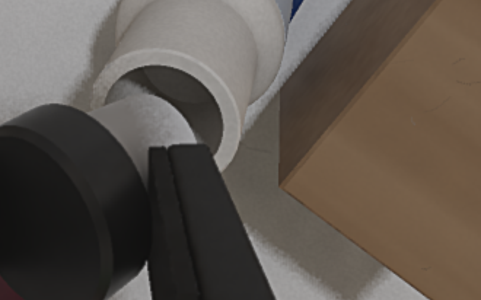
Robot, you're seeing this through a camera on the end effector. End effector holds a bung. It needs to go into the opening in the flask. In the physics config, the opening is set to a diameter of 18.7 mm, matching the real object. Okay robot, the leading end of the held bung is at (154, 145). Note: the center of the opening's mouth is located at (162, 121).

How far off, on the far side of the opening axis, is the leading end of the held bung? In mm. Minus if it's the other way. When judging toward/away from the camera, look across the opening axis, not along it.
1
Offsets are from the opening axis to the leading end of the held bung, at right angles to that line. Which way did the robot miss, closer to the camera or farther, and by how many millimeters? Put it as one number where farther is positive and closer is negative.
+1 mm
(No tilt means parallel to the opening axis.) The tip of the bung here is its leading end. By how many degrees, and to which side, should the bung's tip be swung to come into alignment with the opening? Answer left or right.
23 degrees, left
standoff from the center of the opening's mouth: 6 mm
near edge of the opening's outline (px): (183, 70)
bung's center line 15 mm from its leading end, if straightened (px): (130, 201)
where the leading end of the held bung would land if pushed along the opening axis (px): (162, 126)
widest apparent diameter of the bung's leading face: 111 px
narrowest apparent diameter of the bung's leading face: 76 px
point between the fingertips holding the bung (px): (69, 208)
